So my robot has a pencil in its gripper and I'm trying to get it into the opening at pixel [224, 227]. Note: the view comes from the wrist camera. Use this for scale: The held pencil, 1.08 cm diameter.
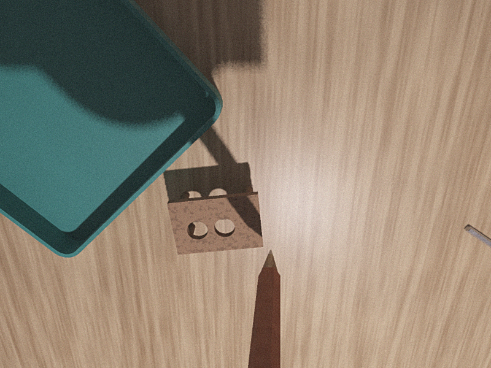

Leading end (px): [270, 250]
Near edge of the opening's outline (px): [224, 218]
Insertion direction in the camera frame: [0.00, -0.36, 0.93]
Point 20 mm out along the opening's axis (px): [222, 246]
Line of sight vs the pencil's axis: 29°
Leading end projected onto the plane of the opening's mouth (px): [269, 244]
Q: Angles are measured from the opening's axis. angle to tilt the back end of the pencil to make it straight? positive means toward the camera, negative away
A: -4°
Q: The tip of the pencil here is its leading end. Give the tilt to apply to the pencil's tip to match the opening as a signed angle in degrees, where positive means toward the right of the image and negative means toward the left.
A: -6°
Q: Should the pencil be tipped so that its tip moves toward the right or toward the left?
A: Its tip should move toward the left.
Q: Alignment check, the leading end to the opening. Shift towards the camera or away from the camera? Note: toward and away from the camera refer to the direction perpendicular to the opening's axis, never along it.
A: Towards
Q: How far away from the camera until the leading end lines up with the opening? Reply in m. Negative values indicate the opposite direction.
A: -0.011
